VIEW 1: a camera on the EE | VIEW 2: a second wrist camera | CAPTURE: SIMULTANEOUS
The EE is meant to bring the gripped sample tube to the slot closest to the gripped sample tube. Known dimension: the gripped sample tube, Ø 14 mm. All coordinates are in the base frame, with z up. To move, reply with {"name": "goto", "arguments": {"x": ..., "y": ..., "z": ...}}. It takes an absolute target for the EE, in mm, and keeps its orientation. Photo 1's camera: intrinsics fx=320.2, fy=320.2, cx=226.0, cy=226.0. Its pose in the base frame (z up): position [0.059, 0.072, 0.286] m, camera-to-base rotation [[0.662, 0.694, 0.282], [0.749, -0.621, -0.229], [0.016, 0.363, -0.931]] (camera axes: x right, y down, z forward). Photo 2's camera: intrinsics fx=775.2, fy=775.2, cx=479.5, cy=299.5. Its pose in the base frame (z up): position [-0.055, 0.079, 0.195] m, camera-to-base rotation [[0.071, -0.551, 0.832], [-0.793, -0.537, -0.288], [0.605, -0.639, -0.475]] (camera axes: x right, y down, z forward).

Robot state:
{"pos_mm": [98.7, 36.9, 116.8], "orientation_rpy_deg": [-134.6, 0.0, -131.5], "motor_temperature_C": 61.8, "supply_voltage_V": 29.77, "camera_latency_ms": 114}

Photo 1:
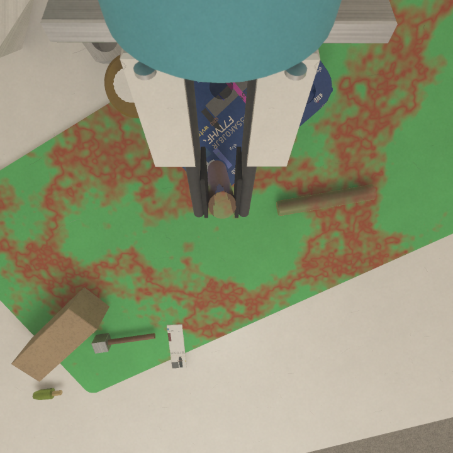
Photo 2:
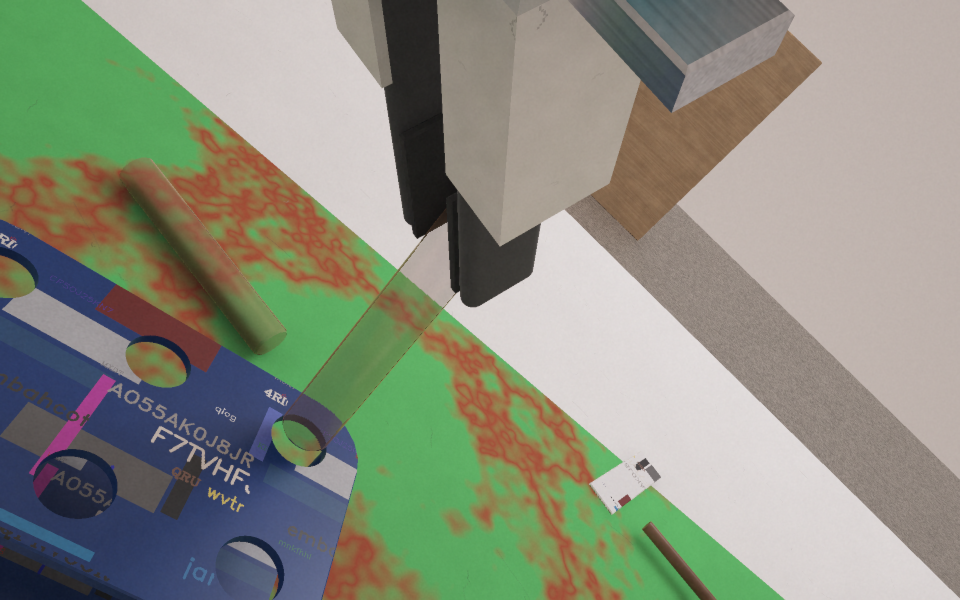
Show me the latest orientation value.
[-134.6, 0.0, -131.5]

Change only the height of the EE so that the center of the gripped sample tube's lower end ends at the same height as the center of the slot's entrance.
{"name": "goto", "arguments": {"x": 98.7, "y": 36.9, "z": 112.2}}

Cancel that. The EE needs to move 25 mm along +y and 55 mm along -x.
{"name": "goto", "arguments": {"x": 43.7, "y": 61.9, "z": 116.8}}
